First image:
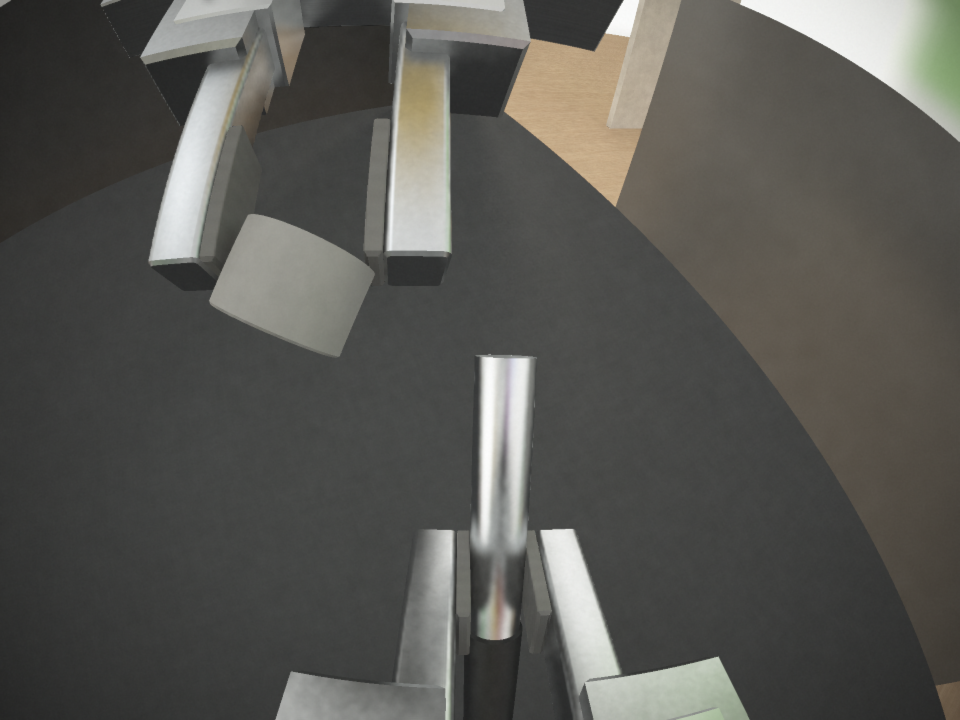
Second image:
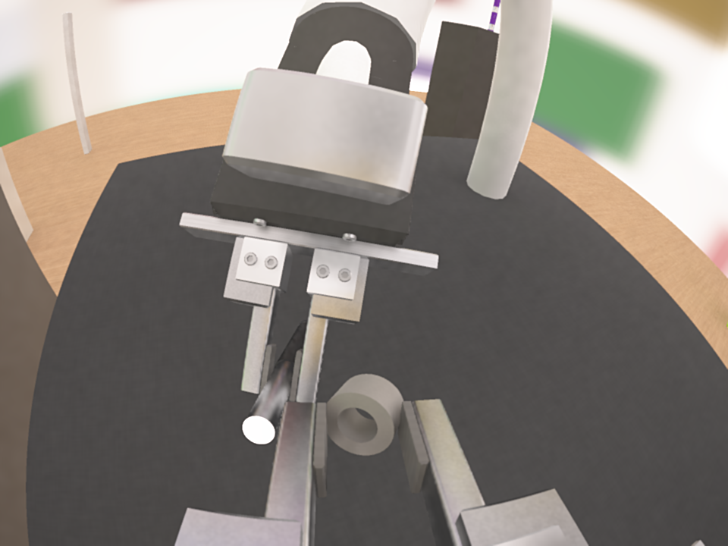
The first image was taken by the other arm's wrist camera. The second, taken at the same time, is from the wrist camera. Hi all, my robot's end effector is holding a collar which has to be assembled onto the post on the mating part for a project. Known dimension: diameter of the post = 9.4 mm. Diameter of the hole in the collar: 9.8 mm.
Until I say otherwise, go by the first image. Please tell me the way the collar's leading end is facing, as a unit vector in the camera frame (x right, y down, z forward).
[-0.38, 0.92, -0.06]
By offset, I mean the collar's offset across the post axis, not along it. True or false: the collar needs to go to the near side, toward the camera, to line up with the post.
False
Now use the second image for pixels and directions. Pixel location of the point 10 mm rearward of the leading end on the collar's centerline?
(358, 423)
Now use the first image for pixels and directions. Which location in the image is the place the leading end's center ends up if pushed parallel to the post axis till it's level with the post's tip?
(273, 357)
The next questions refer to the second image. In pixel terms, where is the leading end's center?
(371, 403)
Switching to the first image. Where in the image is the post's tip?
(505, 356)
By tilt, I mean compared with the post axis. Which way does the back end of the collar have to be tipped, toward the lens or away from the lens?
Toward the lens
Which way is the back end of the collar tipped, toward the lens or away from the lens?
Away from the lens
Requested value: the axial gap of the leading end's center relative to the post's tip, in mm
3
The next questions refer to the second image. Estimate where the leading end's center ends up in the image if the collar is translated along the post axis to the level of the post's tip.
(370, 398)
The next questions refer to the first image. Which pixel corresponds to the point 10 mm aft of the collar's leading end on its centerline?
(306, 254)
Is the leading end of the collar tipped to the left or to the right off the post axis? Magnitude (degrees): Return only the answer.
22° left
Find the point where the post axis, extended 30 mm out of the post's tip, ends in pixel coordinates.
(510, 166)
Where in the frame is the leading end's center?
(273, 330)
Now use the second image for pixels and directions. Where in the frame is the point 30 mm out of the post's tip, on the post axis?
(227, 499)
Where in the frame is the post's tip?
(258, 430)
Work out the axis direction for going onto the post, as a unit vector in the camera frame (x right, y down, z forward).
[-0.06, -0.07, 1.00]
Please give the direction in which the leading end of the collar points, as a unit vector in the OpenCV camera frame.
[0.32, -0.11, 0.94]
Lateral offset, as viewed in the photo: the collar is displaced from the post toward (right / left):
Right
